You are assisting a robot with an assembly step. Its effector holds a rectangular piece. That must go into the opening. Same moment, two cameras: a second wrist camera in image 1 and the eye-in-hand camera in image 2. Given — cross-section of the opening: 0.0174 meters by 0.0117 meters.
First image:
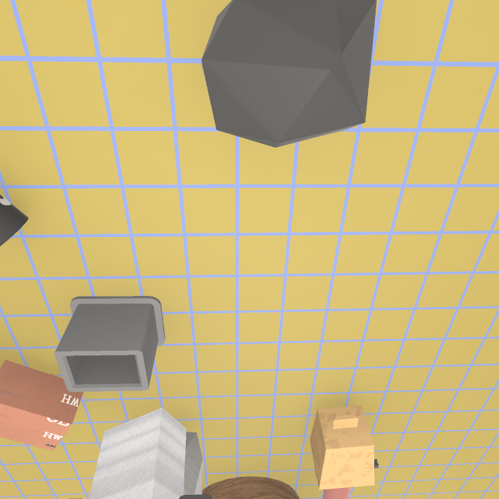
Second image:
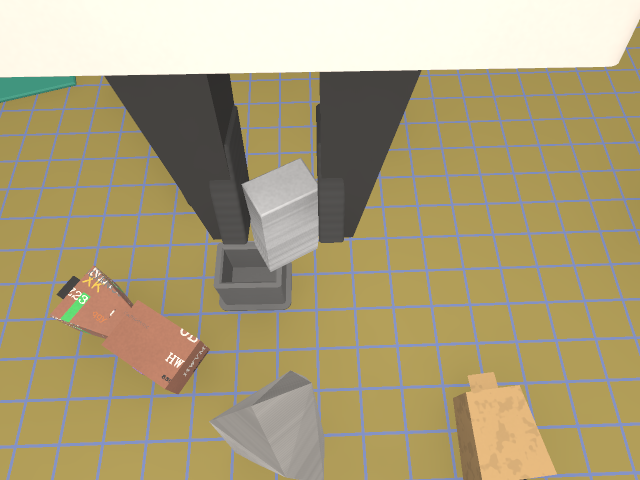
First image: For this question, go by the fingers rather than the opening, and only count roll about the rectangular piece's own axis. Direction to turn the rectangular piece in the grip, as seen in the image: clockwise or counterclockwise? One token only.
clockwise

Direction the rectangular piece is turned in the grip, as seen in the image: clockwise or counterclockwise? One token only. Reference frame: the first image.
counterclockwise

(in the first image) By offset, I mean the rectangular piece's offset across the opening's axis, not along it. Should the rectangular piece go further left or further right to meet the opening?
left

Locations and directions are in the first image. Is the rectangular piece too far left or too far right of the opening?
right

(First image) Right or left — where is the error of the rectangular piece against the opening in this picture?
Right

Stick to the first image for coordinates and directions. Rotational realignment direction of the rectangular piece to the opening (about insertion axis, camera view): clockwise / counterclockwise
clockwise

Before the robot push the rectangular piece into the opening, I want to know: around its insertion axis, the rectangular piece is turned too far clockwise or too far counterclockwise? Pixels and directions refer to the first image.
Too far counterclockwise

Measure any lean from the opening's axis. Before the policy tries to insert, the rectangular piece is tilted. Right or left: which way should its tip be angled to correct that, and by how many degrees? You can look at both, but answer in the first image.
Right, 2.5 degrees

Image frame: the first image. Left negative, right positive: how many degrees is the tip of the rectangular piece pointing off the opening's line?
-2.5°

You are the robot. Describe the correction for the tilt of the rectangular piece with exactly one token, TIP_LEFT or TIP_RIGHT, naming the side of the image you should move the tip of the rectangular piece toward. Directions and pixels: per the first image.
TIP_RIGHT
